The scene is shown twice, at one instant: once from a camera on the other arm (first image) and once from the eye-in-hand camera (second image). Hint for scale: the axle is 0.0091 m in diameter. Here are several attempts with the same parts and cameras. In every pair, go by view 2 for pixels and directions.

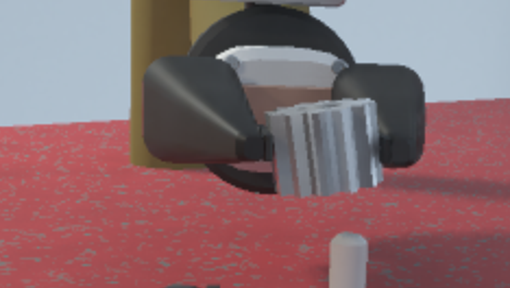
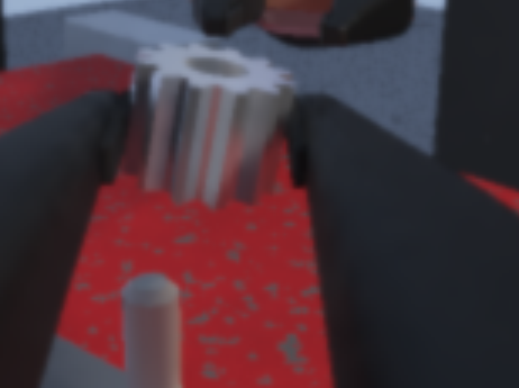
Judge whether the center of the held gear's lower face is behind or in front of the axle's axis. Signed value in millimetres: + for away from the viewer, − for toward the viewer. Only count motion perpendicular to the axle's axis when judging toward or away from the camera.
+10.6
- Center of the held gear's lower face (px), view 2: (197, 174)
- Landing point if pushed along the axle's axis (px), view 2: (198, 250)
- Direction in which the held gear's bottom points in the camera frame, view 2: [-0.17, 0.94, 0.30]

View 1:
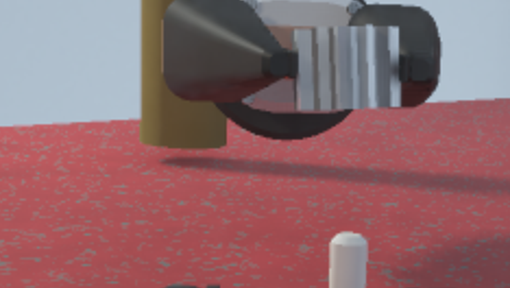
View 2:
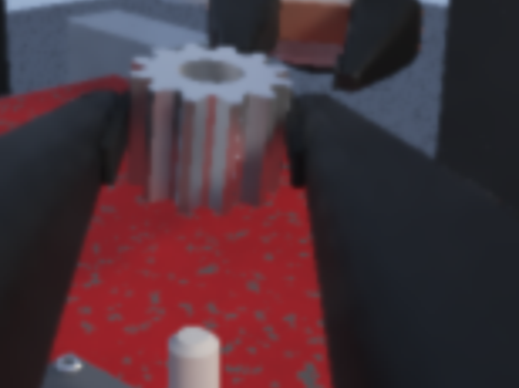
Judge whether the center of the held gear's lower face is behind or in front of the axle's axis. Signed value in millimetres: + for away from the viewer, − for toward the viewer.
-0.1
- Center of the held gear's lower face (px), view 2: (203, 176)
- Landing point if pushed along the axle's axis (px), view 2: (203, 335)
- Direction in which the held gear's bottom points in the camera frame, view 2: [-0.08, 0.92, 0.38]

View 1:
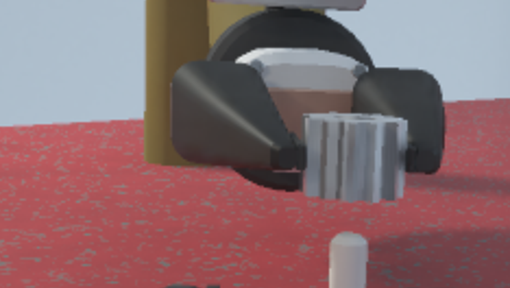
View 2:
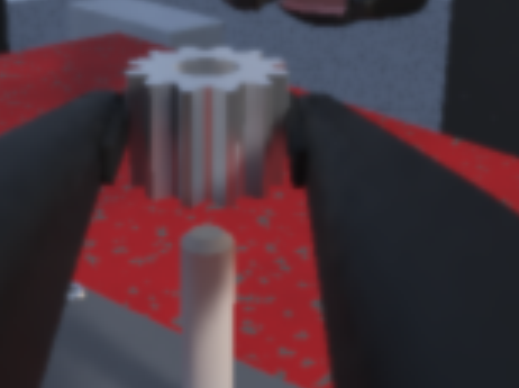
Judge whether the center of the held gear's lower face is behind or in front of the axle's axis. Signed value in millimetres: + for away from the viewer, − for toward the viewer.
0.0
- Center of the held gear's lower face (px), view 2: (206, 175)
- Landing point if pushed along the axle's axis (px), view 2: (206, 232)
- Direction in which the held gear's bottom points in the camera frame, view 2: [-0.01, 0.95, 0.32]

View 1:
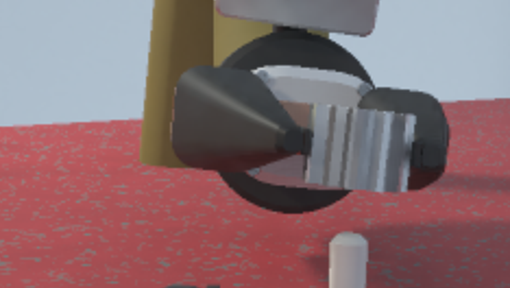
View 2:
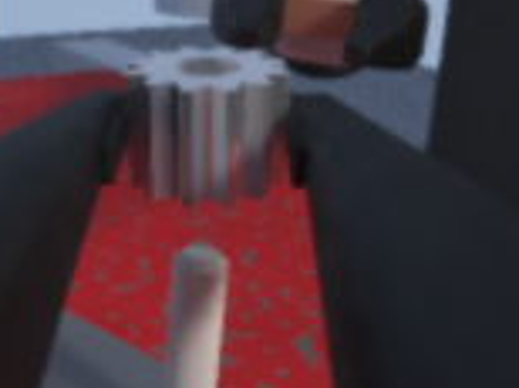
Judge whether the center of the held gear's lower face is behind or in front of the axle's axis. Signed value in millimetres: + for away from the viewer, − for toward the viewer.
+2.3
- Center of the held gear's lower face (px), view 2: (206, 175)
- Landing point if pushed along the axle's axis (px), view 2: (200, 246)
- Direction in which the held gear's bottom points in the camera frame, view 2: [-0.01, 0.95, 0.32]

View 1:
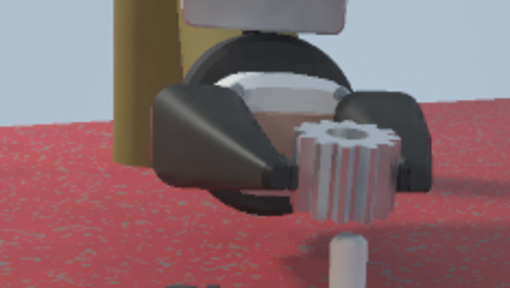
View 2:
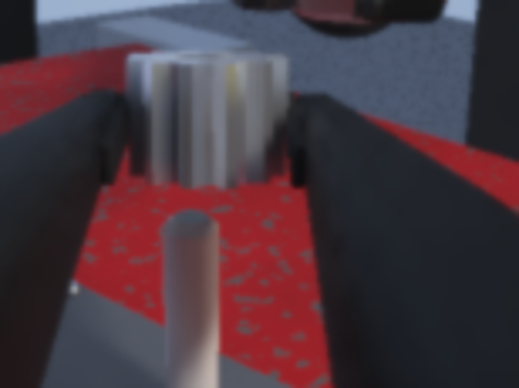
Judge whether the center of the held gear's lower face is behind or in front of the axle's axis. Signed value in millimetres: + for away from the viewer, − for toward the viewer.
+1.6
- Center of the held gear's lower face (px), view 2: (207, 171)
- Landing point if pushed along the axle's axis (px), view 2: (207, 212)
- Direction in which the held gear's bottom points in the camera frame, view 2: [0.00, 0.99, 0.14]
